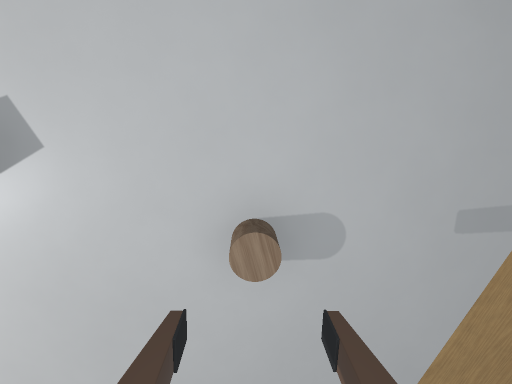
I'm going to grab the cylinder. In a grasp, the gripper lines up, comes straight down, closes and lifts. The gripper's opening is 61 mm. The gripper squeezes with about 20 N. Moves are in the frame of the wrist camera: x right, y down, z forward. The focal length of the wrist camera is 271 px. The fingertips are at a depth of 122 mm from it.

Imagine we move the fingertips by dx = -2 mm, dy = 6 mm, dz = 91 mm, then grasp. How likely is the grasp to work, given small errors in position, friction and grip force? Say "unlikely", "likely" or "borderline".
unlikely

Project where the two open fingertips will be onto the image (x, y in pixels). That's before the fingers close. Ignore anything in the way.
[214, 274] and [292, 275]

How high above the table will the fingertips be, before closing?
17 mm

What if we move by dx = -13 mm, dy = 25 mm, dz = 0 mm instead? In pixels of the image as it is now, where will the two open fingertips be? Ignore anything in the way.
[158, 379] and [293, 379]

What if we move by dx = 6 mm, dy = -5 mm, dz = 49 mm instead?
[217, 278] and [313, 279]

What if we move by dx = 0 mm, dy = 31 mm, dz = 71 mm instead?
[212, 319] and [297, 319]

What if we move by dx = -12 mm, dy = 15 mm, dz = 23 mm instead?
[176, 331] and [290, 331]

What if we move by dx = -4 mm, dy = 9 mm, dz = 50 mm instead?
[200, 299] and [296, 299]

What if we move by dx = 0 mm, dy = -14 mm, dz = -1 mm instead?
[186, 294] and [322, 295]

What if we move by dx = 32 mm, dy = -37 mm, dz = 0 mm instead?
[257, 240] and [391, 241]
